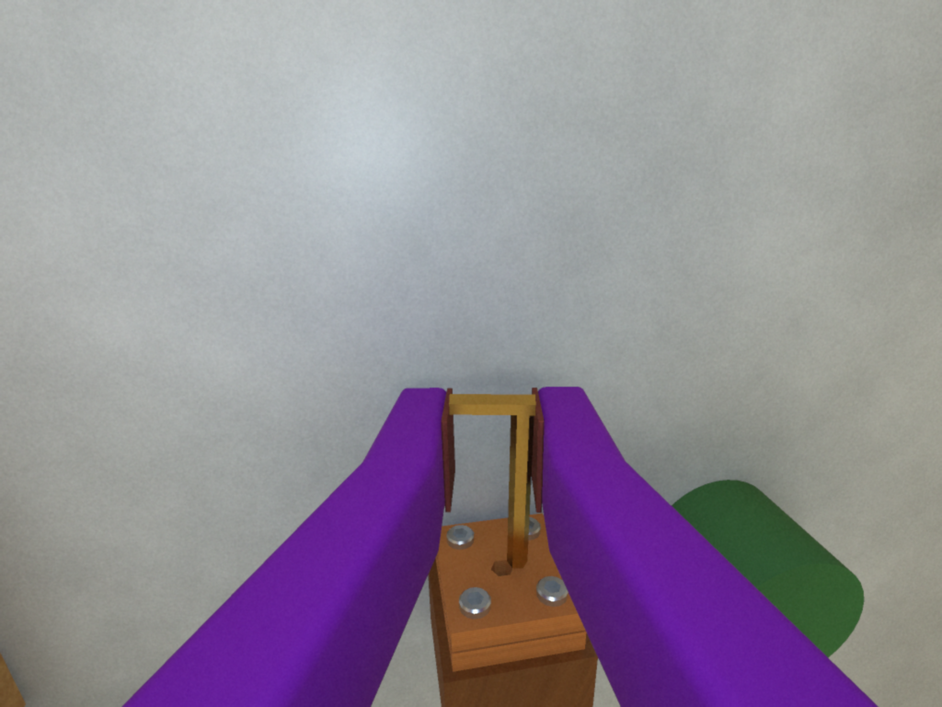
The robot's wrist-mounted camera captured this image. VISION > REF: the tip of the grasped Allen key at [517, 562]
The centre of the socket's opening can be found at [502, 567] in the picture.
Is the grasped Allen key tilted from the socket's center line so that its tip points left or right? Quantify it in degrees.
left, 1°
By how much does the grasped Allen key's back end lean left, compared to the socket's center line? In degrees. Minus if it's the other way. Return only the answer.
-1
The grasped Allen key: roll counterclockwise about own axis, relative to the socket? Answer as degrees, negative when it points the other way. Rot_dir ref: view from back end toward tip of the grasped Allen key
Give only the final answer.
-12
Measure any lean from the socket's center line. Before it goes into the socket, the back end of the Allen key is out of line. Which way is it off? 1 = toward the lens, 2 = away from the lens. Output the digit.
1
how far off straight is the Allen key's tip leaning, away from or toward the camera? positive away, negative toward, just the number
+2°
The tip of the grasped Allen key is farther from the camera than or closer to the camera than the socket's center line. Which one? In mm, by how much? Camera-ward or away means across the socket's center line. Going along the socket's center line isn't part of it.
0 mm
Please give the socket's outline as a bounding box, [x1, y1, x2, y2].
[491, 560, 513, 576]
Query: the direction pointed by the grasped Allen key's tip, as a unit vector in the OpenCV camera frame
[0.01, 0.91, 0.41]
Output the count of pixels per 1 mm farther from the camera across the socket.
3.5
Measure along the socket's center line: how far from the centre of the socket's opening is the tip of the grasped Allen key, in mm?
1 mm
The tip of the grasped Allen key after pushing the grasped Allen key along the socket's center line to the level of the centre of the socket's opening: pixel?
[517, 567]
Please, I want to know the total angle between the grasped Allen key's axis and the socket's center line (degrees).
2°
